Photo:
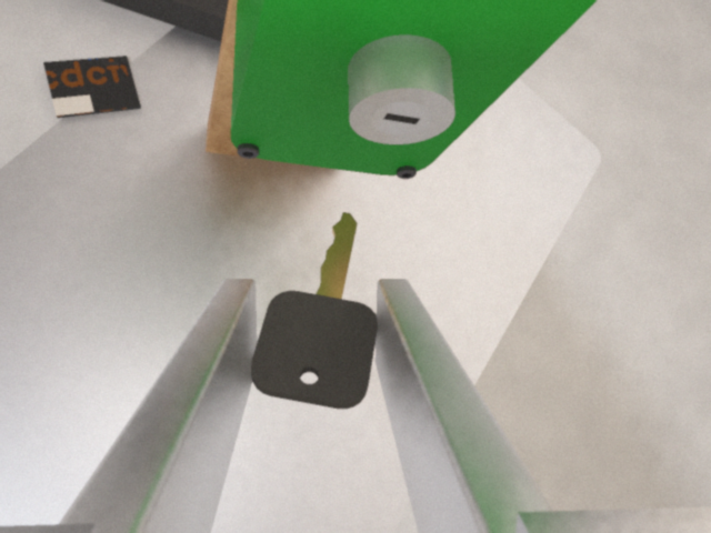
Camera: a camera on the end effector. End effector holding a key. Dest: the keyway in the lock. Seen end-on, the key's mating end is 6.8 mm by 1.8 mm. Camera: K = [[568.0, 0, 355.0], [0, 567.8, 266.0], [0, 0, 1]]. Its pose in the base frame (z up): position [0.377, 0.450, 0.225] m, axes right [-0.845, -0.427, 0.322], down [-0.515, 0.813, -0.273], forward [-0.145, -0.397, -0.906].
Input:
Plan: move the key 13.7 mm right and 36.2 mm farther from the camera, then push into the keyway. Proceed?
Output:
Not yet. That move goes the wrong way. Swing the key's tail end 9° right and 21° farther from the camera, pivoting on its tip. Roll it 15° clockwise, as seen from its tail end. Shift the key 13.7 mm right and 36.2 mm closer to the camera. Then guide it straight in.
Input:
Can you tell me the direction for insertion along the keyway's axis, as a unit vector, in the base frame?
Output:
[0.47, -0.88, 0.00]
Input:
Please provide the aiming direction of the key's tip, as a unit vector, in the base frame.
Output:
[0.19, -0.94, -0.27]
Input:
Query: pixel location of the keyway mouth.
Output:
(401, 118)
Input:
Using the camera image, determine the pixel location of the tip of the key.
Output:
(346, 214)
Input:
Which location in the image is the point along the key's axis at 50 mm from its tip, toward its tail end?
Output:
(307, 385)
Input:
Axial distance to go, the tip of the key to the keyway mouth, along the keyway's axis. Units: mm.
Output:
6.7 mm
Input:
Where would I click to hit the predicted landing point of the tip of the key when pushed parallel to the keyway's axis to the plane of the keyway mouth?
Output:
(346, 191)
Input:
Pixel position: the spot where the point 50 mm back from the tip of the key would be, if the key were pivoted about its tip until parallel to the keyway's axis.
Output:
(349, 406)
